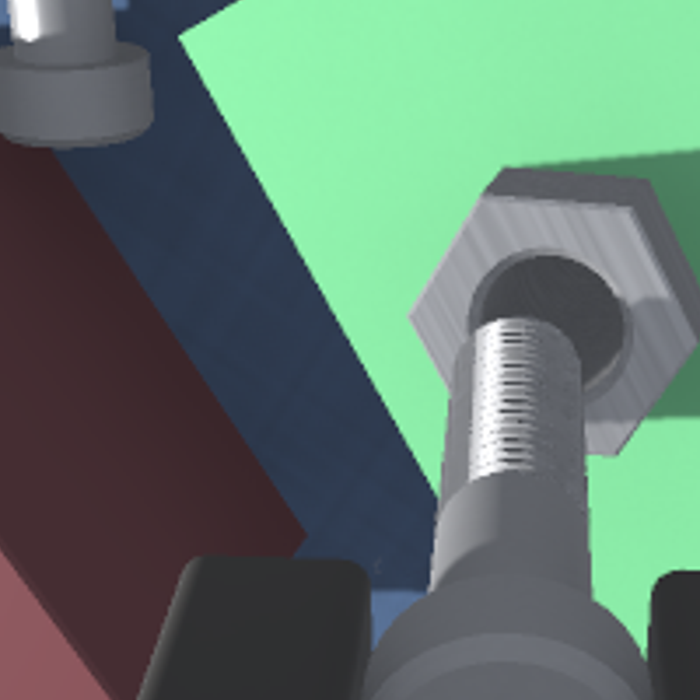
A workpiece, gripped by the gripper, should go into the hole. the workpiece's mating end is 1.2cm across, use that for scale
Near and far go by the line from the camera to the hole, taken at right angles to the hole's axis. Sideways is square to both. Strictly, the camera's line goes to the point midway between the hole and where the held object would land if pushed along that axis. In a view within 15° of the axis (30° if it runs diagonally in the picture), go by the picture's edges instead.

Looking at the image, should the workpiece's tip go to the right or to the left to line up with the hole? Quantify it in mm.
Right, 0.4 mm
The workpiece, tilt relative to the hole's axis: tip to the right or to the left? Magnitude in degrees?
Left, 10 degrees
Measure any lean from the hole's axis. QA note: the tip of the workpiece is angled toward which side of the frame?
Left
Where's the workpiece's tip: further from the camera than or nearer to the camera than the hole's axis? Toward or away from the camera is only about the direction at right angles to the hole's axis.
Further
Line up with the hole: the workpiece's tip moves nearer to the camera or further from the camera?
Nearer
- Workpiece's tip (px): [517, 376]
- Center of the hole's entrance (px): [549, 331]
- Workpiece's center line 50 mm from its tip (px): [509, 652]
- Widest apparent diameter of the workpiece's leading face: 127 px
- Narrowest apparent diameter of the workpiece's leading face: 120 px
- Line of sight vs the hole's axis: 21 degrees
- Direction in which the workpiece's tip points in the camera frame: [0.01, -0.53, 0.85]
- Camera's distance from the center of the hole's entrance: 17.1 cm
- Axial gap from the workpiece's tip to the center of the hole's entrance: 2.9 mm
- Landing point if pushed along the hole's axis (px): [523, 365]
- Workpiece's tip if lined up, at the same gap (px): [543, 341]
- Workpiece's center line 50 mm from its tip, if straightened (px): [368, 628]
